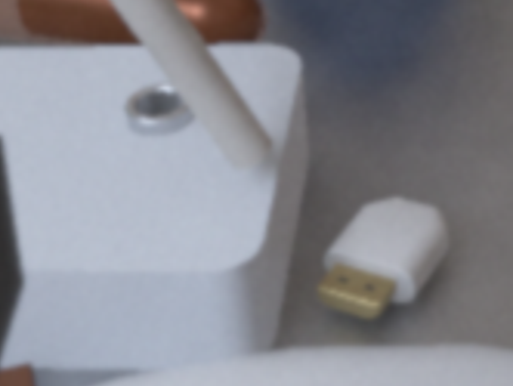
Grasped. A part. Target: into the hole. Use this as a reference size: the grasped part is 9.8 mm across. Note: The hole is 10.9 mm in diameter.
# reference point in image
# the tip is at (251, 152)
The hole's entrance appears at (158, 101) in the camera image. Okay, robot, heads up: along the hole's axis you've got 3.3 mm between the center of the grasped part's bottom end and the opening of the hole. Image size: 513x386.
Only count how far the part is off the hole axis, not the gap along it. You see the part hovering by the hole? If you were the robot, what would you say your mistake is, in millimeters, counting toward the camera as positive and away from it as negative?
+29.3 mm
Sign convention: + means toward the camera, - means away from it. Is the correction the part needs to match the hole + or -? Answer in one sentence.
The correction is -.
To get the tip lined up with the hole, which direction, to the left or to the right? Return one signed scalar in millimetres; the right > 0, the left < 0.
-18.0
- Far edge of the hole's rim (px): (157, 88)
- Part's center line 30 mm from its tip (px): (175, 45)
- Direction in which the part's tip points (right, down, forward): [0.47, 0.73, 0.50]
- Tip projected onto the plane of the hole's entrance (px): (253, 165)
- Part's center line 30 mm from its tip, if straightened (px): (235, 25)
